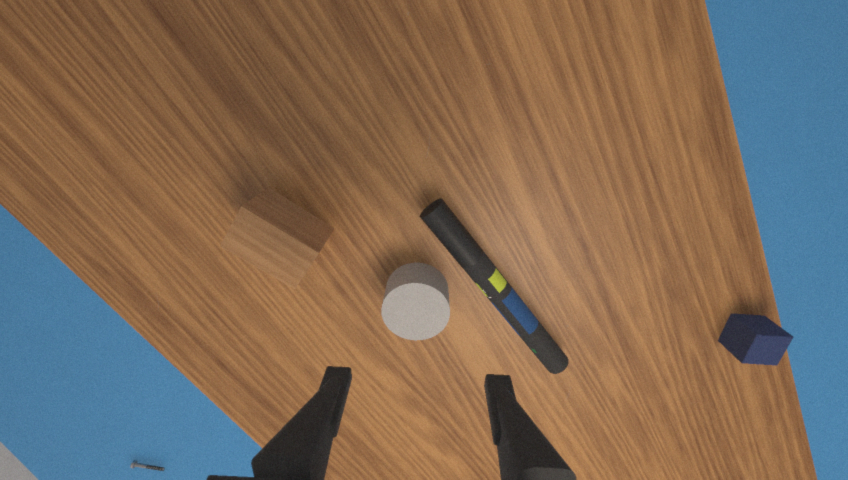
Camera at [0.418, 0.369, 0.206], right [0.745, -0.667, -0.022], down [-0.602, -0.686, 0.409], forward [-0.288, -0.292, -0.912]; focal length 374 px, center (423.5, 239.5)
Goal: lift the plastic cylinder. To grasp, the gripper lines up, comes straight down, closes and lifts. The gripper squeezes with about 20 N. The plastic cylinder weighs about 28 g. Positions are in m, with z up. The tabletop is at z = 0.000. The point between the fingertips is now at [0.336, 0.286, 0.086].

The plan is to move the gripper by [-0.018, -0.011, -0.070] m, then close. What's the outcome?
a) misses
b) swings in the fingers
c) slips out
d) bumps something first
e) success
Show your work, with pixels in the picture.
Open fingertips: [367, 314] and [458, 319]
Their height above the table: 0.016 m
Way in: clear.
The fingers overlap it by 0.009 m from their tips.
Width at the pads: 0.037 m
Once gripped, the pads press on it about 20° from head-on.
Weight: about 28 g
Center of mass: [416, 300], 0.009 m horizontally from the middle of where it's gripped
The pads can hold that.
Answer: e

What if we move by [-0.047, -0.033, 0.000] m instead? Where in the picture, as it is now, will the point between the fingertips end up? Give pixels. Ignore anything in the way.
[391, 464]

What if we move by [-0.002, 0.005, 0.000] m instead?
[406, 372]

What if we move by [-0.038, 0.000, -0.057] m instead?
[373, 337]

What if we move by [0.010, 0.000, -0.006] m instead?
[436, 353]
